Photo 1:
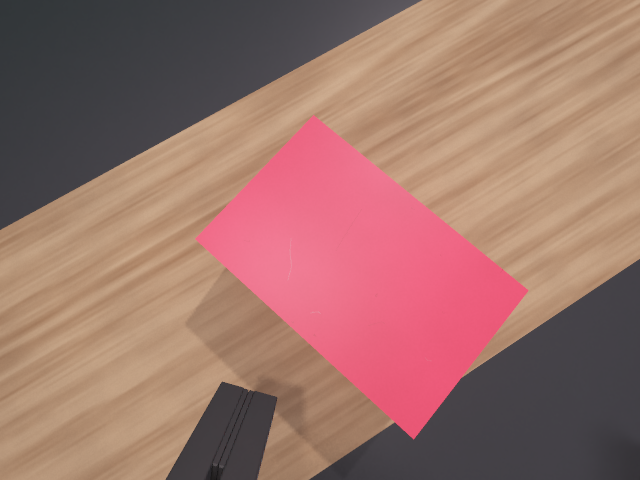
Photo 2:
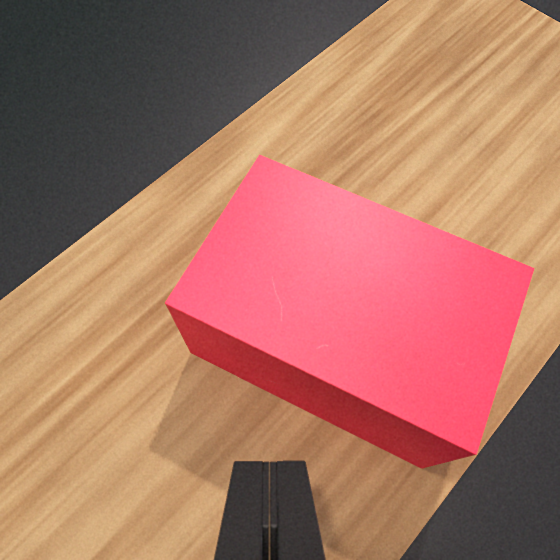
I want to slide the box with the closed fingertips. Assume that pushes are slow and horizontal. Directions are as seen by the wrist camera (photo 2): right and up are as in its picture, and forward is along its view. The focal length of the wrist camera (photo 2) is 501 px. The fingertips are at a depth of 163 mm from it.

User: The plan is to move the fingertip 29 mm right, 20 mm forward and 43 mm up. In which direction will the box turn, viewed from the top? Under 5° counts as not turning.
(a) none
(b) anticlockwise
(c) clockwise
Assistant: b

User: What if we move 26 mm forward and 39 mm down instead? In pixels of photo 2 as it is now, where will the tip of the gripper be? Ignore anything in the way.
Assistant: [271, 557]
